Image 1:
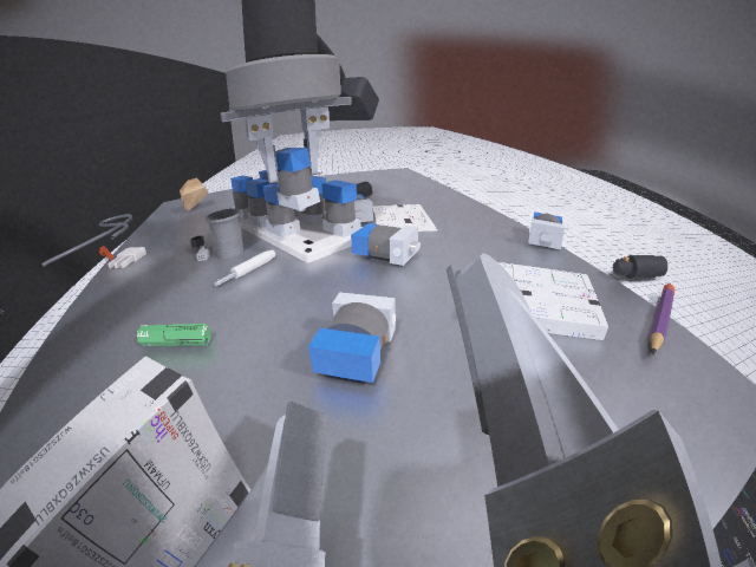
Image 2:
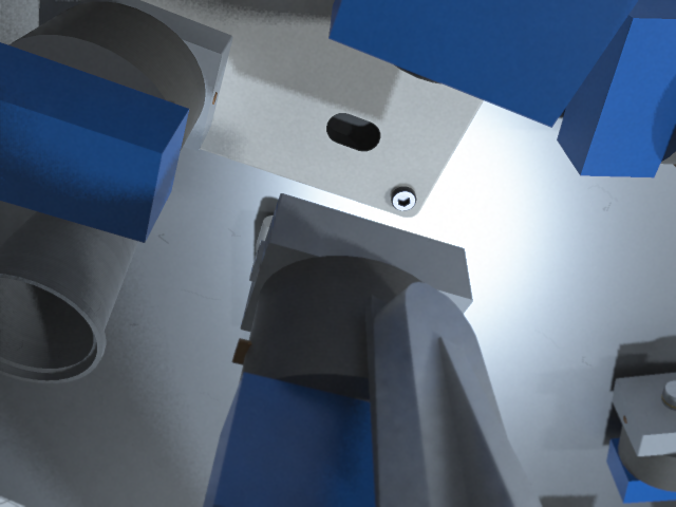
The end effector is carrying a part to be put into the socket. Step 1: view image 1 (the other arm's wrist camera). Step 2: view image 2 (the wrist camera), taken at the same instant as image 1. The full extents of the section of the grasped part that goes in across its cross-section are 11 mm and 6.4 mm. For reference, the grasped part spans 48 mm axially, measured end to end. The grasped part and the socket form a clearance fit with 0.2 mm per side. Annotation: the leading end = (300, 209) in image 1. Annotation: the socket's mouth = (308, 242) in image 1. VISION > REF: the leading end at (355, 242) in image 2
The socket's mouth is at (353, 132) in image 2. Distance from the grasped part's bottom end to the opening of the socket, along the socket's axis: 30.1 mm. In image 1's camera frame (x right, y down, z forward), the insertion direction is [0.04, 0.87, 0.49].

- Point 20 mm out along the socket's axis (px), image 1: (305, 219)
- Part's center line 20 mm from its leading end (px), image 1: (295, 185)
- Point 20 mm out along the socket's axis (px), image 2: (353, 182)
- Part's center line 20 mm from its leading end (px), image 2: (349, 338)
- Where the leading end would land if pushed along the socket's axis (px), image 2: (355, 157)
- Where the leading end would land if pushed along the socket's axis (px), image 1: (304, 244)
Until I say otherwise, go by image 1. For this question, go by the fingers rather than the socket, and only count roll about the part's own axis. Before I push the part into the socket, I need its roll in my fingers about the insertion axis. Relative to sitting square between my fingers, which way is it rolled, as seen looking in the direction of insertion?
Counterclockwise
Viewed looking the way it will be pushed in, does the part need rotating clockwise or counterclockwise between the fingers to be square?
clockwise
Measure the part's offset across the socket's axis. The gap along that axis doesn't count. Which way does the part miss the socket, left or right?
left
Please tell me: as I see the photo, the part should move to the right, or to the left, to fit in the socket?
To the right
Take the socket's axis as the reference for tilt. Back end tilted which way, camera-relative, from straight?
Toward the camera.
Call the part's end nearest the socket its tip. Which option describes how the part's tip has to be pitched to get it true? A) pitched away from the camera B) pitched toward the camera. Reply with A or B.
B
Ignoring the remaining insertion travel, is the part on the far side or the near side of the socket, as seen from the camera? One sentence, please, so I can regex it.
It is on the near side.
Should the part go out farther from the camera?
Yes
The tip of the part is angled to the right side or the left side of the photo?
It is angled to the right side.
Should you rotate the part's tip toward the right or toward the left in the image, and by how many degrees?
Toward the left, 5°
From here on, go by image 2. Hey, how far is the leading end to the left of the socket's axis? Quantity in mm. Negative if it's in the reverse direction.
-0.4
